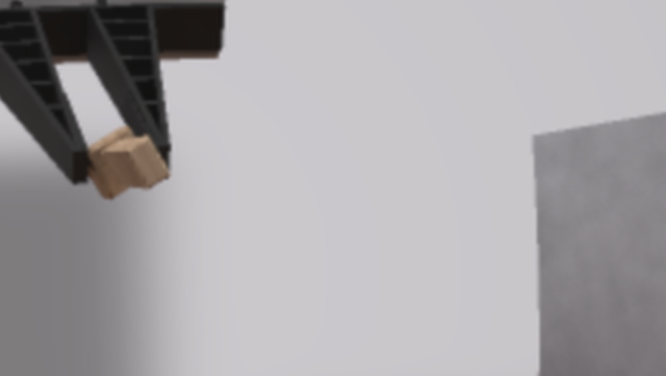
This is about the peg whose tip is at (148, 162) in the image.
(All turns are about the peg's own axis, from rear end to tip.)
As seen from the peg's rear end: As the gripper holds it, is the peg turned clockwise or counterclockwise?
Clockwise
